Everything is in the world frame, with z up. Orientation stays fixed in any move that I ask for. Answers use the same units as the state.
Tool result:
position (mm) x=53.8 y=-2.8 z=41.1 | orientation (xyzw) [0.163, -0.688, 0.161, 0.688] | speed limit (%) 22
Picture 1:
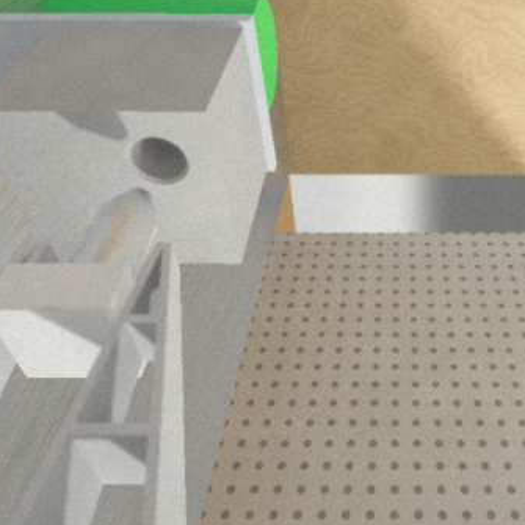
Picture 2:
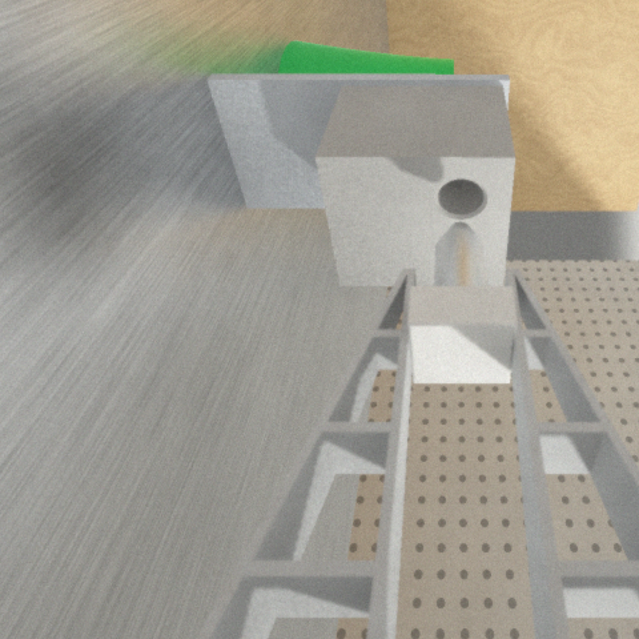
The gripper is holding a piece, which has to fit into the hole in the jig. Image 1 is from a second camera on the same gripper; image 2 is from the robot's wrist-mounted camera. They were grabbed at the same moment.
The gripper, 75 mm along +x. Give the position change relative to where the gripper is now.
x=75.0 y=0.0 z=0.0
